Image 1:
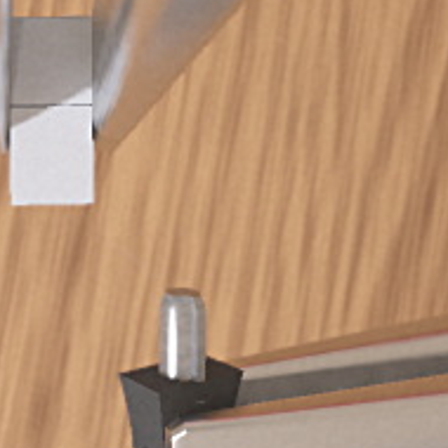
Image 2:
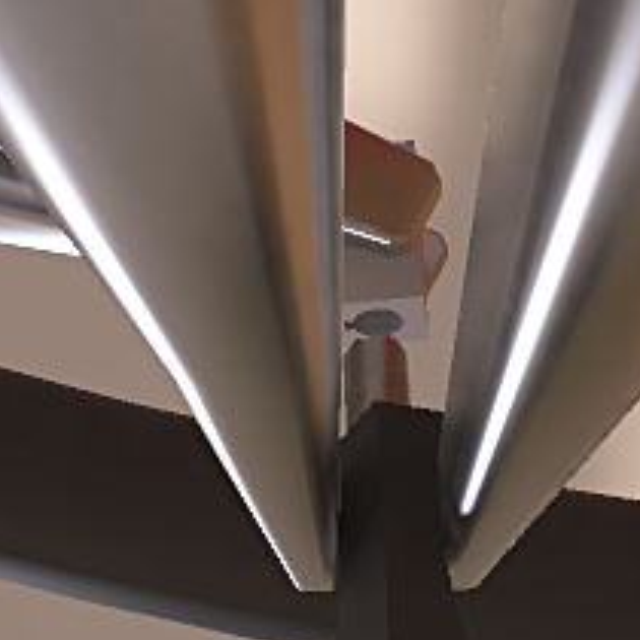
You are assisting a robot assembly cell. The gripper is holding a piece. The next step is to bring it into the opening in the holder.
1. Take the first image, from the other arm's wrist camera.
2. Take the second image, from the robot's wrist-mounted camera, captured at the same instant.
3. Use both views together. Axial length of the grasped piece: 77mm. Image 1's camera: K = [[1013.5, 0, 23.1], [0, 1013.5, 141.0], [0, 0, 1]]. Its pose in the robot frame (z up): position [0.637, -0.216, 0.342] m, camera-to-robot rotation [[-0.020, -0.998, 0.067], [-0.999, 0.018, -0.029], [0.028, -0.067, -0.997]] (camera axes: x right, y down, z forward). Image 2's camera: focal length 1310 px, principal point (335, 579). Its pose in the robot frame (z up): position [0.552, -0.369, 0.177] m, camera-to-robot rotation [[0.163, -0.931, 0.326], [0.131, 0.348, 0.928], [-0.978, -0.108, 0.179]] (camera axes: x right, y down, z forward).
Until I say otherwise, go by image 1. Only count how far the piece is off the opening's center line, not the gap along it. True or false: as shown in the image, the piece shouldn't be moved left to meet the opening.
False

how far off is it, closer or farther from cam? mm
farther, 3.6 mm

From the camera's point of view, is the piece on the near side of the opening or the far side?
The far side.

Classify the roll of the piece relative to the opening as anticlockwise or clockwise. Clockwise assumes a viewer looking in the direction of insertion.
Clockwise
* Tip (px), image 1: (181, 291)
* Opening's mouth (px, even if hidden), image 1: (50, 195)
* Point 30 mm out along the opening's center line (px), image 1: (52, 409)
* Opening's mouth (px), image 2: (378, 323)
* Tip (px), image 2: (379, 345)
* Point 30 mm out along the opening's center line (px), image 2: (387, 539)
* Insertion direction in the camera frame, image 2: [-0.03, -0.93, 0.35]
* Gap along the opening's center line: 14.2 mm
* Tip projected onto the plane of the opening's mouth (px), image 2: (374, 238)
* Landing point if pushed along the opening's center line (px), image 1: (182, 191)
